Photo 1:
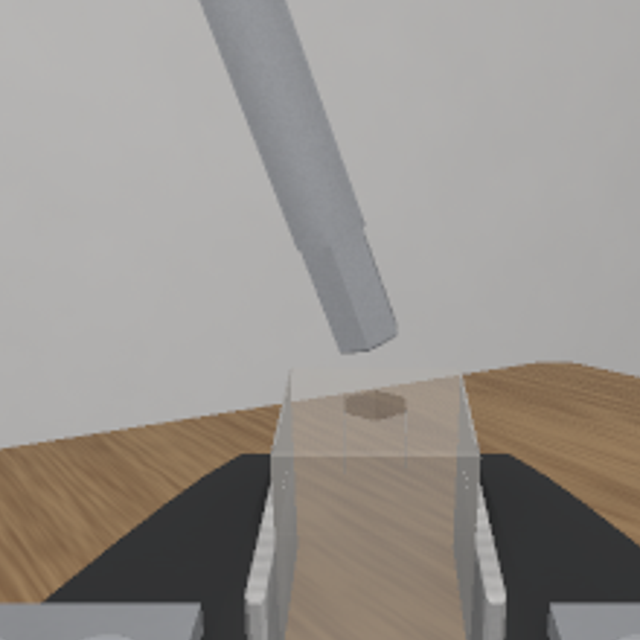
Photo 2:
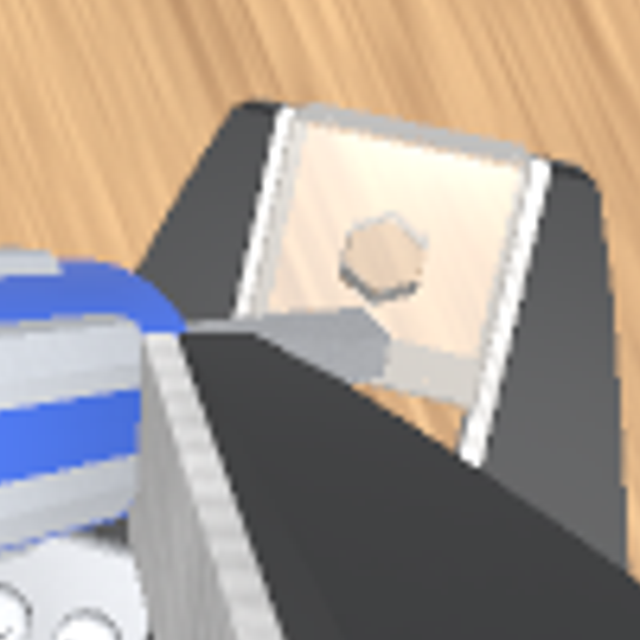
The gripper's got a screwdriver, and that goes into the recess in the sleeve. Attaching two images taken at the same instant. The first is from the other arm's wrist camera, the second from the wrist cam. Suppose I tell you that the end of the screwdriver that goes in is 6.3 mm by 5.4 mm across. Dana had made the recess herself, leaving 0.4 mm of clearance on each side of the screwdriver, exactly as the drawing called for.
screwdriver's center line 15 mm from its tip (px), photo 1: (310,180)
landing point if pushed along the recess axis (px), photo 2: (361,326)
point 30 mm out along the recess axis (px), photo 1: (375,88)
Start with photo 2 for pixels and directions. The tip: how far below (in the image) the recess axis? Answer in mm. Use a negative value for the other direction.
5.2
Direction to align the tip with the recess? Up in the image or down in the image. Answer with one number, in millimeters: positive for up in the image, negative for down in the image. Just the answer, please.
5.2
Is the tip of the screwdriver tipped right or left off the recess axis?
right
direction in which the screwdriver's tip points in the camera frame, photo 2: [0.59, 0.02, 0.81]
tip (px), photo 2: (354,346)
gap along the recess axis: 9.0 mm
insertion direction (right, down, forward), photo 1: [0.00, 0.91, 0.41]
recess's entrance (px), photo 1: (375,404)
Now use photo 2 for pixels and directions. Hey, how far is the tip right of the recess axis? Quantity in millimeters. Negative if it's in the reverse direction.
-1.5
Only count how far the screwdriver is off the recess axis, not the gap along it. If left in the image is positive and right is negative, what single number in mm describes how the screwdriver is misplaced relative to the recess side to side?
+1.5 mm
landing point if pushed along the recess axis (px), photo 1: (370,429)
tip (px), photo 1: (370,340)
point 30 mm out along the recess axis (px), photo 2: (361,323)
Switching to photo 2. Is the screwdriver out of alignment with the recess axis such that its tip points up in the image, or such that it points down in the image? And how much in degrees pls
5° down
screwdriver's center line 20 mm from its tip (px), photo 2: (240,364)
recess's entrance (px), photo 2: (381,263)
